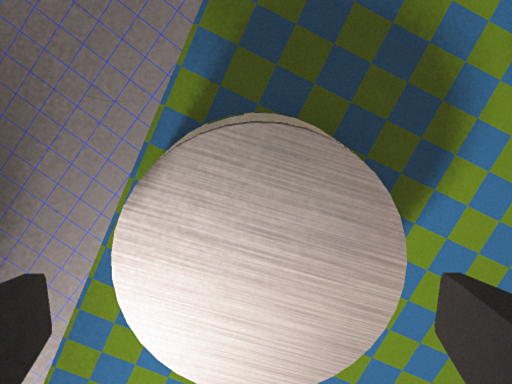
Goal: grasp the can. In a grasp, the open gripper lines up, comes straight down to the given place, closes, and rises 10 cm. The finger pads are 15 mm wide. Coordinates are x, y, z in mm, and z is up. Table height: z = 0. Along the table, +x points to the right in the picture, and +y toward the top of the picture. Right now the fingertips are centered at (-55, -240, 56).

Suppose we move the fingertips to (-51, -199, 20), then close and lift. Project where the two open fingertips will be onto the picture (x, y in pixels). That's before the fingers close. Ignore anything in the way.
(100, 113) and (416, 116)

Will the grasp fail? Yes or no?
Yes

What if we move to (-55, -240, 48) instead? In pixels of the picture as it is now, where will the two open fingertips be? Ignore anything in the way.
(62, 286) and (424, 286)

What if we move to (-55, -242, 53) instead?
(55, 302) and (431, 301)

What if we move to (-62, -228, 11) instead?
(84, 200) and (364, 200)
